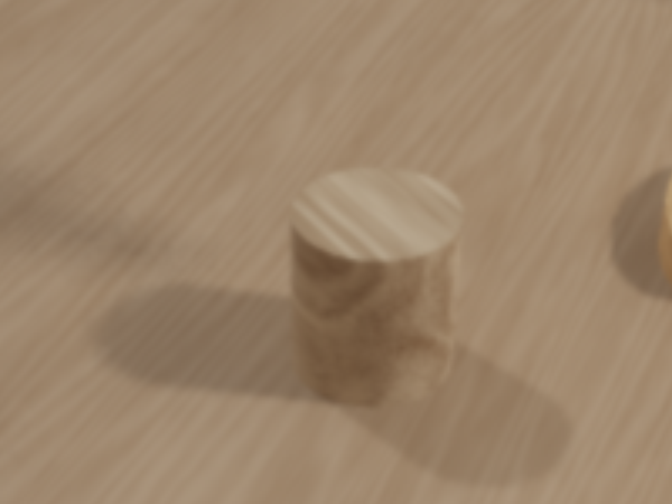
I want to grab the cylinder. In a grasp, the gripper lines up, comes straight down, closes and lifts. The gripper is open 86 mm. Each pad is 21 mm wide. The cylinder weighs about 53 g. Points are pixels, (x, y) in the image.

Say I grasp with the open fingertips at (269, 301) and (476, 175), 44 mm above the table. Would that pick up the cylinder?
Yes.
